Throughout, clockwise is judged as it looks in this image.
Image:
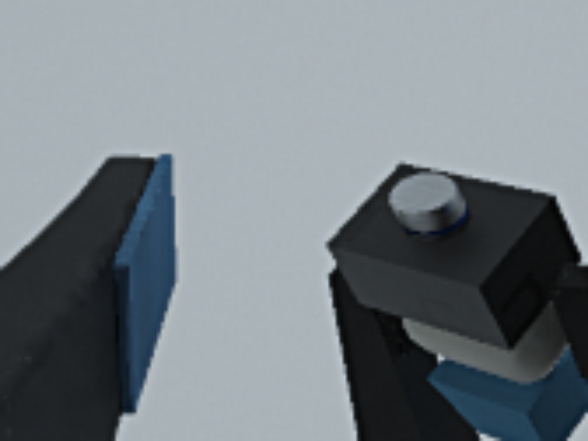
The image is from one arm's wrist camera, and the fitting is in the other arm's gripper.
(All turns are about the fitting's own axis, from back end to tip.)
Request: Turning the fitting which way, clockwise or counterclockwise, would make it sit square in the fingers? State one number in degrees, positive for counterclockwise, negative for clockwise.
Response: 11

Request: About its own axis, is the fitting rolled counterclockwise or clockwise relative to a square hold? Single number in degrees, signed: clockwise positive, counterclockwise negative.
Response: 11
